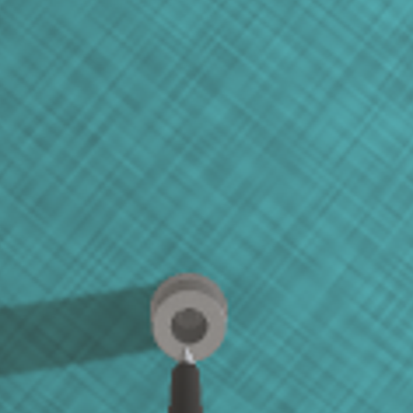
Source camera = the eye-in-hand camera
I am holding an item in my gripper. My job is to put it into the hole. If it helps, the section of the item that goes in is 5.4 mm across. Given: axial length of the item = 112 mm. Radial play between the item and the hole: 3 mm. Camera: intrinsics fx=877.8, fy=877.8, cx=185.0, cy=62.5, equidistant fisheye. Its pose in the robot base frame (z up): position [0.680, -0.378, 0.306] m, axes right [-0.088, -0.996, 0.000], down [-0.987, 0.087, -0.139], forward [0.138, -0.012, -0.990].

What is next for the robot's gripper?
It's lined up and straight, so push it straight in.
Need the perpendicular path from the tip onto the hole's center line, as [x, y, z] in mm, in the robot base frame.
[-0.6, -1.1, 0.0]
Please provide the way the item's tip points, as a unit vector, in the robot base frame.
[0.00, 0.00, -1.00]
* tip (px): (185, 348)
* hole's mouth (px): (189, 326)
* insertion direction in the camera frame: [0.00, 0.14, 0.99]
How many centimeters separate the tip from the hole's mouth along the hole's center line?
Can't tell exactly when looking along the axis: about 3.30 to 6.10 cm. A look from the side would help.
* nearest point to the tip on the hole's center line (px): (189, 350)
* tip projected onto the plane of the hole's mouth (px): (185, 325)
